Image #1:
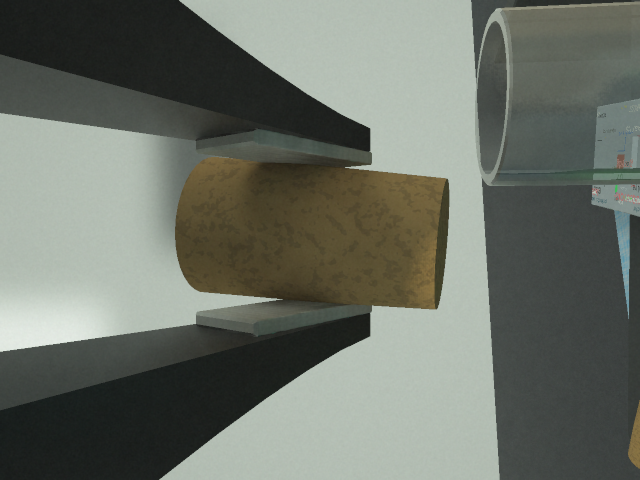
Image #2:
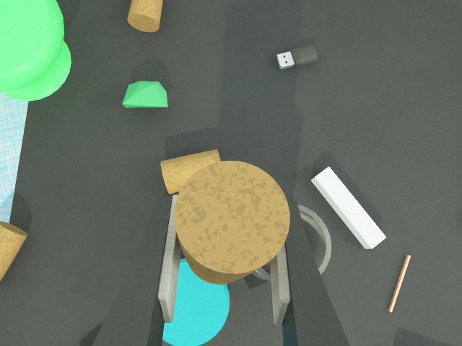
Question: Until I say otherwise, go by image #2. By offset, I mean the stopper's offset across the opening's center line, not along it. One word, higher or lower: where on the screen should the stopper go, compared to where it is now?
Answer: higher

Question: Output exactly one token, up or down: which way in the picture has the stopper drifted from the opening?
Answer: down

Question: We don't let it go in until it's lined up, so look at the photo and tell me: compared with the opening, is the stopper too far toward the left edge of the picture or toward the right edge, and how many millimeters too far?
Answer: Toward the left edge, 24.7 mm

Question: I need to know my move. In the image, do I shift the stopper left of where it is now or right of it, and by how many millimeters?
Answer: Right of it, 24.7 mm

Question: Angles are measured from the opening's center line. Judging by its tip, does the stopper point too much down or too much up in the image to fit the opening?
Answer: down

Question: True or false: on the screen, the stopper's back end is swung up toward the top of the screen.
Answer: True

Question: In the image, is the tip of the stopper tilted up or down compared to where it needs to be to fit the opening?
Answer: down

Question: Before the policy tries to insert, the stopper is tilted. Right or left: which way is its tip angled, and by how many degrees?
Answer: Left, 5 degrees
